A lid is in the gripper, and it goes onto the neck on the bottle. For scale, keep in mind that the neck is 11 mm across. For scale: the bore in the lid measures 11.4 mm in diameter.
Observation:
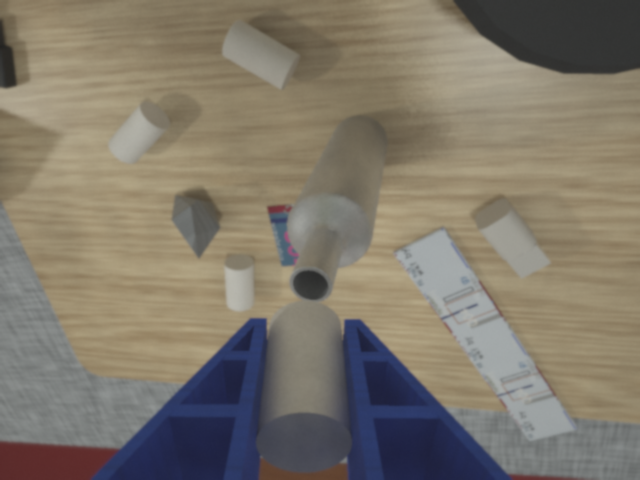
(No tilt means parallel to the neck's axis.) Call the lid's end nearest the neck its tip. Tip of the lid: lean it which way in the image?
Right
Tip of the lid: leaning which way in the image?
Left
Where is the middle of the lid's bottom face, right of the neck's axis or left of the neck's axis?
right
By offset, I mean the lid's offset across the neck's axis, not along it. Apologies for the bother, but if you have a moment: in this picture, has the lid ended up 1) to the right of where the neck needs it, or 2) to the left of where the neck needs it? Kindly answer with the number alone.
1
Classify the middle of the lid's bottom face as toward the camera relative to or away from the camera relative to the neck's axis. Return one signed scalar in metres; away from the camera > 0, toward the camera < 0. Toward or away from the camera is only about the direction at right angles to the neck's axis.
0.0024
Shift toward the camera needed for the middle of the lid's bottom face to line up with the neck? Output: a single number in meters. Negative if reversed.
0.0024
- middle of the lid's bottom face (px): (305, 328)
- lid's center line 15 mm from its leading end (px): (304, 380)
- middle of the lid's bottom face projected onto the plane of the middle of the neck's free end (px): (315, 295)
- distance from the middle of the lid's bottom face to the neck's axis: 0.0031 m
